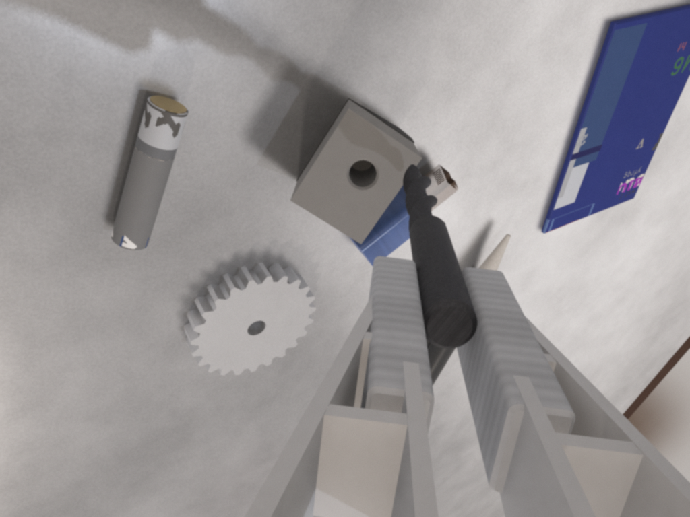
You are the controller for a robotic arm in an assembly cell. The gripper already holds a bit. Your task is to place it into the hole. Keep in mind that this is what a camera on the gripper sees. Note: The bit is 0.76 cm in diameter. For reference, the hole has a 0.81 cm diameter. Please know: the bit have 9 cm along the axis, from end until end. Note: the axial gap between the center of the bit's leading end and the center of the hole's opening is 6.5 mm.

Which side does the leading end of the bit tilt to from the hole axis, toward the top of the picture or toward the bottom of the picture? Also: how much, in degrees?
0.5 degrees down

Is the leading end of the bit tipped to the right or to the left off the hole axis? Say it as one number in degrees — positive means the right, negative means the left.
3.2

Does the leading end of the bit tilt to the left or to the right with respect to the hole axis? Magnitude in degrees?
3.2 degrees right

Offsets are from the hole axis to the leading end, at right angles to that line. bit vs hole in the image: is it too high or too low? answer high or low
high

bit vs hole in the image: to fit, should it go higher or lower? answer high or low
low

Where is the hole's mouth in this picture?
(362, 174)

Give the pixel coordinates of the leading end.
(415, 176)

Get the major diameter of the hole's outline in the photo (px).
28

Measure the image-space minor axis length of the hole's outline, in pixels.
27

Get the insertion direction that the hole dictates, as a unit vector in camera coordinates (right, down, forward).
[0.00, -0.37, 0.93]

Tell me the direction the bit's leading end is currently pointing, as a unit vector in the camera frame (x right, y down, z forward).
[0.05, -0.37, 0.93]

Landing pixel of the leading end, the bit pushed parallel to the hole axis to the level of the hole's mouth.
(413, 171)

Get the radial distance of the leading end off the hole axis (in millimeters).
15
